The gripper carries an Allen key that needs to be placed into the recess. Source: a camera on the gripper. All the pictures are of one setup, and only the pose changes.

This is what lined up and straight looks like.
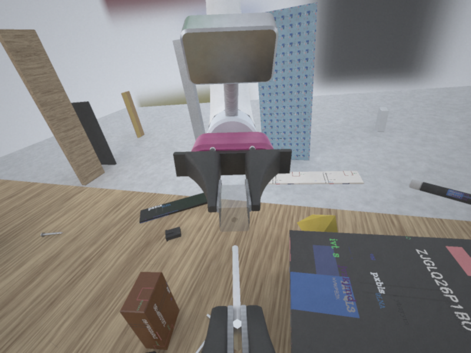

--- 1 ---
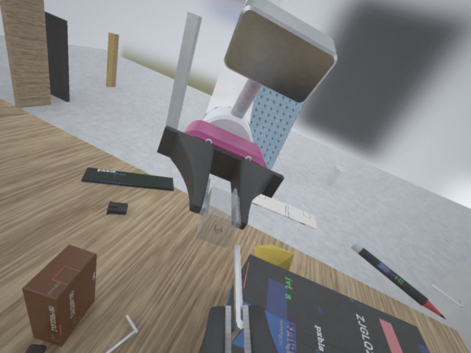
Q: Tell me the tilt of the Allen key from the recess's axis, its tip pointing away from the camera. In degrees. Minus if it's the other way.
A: -1
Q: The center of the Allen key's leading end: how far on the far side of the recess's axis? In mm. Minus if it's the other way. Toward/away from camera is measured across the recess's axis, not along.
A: 4.9
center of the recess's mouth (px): (218, 231)
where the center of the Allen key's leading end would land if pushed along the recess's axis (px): (236, 239)
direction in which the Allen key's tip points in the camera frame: [-0.01, -0.47, 0.88]

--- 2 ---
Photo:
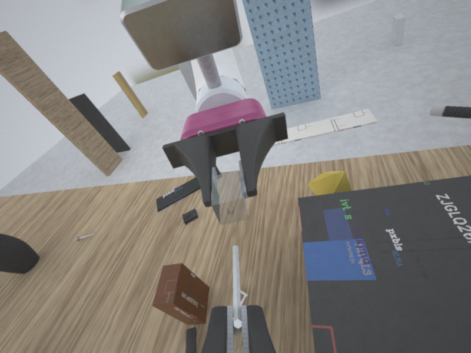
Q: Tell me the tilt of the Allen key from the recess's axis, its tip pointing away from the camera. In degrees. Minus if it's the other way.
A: 10
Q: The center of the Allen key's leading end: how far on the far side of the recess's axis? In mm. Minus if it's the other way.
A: 2.6
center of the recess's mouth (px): (230, 212)
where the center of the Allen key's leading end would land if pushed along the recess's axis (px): (232, 215)
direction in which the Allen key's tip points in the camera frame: [-0.01, -0.45, 0.89]

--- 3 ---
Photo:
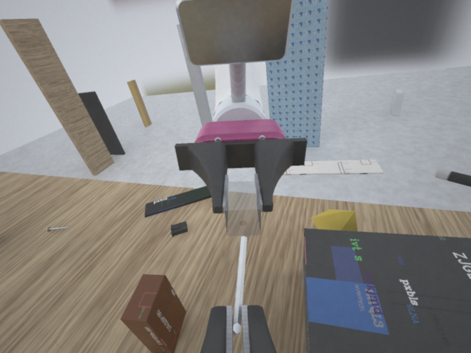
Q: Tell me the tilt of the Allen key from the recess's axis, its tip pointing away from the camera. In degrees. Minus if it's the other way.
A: -11
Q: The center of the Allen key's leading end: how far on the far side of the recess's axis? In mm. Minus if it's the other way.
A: 1.3
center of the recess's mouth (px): (243, 223)
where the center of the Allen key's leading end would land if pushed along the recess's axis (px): (243, 225)
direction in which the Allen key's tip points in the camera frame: [0.11, -0.66, 0.74]

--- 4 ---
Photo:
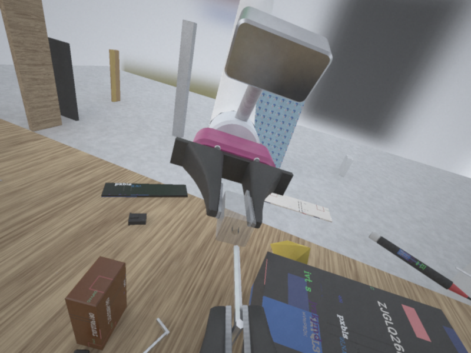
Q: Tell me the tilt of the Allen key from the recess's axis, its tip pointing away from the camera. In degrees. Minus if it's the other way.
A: 0
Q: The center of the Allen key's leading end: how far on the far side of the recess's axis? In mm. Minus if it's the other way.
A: 0.2
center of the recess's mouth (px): (235, 232)
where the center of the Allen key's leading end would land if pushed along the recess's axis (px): (235, 232)
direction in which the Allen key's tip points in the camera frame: [-0.01, -0.45, 0.89]

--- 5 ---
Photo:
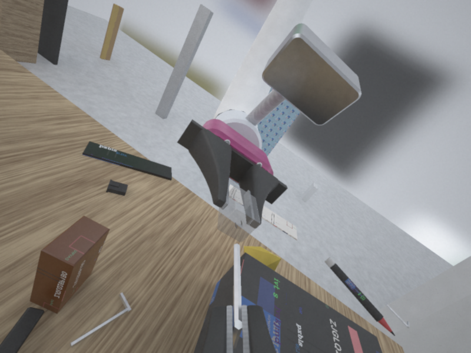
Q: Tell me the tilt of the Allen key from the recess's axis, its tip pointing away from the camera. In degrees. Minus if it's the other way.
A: -2
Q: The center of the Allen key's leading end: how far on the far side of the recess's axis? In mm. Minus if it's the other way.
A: -1.1
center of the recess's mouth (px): (238, 226)
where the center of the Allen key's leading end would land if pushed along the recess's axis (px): (235, 224)
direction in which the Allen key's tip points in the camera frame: [0.00, -0.49, 0.87]

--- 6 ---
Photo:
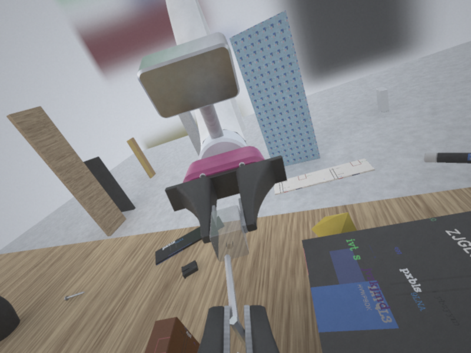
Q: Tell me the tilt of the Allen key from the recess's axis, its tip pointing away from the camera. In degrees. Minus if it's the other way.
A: 6
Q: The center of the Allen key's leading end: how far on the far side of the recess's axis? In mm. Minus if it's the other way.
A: -0.1
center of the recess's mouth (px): (229, 246)
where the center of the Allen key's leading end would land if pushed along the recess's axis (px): (227, 246)
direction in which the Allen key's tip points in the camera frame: [-0.10, -0.27, 0.96]

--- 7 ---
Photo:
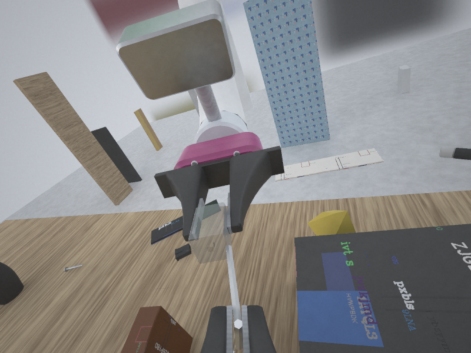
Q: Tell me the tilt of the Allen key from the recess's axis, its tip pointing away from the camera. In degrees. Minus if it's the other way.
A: 1
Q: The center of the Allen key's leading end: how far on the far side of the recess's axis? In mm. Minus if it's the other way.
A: -2.7
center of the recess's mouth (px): (210, 249)
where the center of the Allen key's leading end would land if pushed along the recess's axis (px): (228, 246)
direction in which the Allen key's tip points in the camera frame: [-0.11, -0.46, 0.88]
